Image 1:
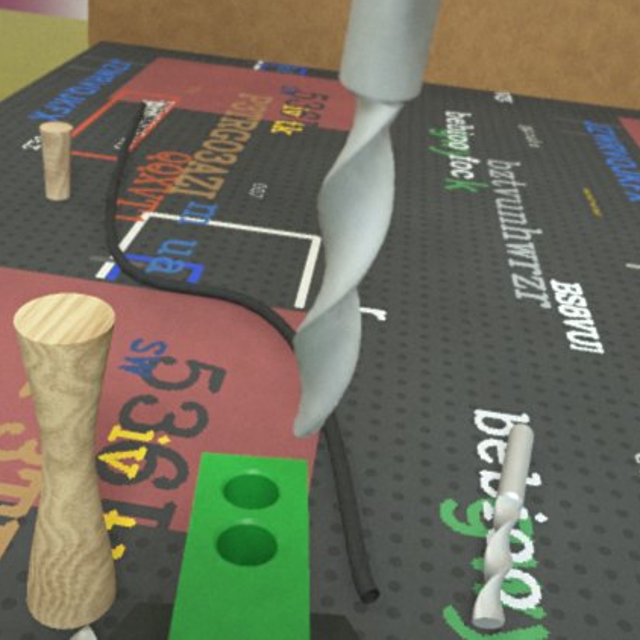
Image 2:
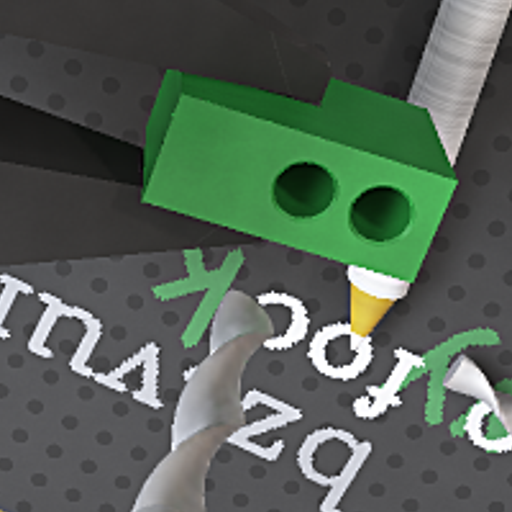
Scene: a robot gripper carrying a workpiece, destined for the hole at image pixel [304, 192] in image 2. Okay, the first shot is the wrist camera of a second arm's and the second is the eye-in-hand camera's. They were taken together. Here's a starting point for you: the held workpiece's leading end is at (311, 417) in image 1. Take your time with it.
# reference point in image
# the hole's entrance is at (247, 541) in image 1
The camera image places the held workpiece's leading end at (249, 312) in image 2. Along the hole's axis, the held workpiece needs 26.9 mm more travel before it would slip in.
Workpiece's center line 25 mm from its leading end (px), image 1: (343, 259)
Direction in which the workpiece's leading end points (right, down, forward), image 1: [-0.14, 0.82, 0.55]
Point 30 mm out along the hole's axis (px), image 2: (324, 296)
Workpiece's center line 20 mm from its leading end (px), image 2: (218, 395)
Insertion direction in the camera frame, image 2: [-0.02, -0.33, 0.94]
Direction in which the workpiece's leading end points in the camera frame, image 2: [0.21, -0.30, 0.93]
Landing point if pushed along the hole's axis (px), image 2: (241, 217)
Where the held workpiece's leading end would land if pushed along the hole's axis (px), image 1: (293, 582)
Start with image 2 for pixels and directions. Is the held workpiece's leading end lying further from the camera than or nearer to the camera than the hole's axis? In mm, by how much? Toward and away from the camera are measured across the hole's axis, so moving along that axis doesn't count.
3 mm further
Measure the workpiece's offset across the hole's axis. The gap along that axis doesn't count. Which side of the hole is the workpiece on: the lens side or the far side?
the far side
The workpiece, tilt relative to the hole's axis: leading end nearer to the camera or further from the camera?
Further
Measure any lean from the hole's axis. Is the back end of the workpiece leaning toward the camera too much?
Yes
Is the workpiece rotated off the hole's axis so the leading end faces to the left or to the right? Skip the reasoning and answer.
Right
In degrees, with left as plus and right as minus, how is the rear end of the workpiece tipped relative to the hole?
+13°
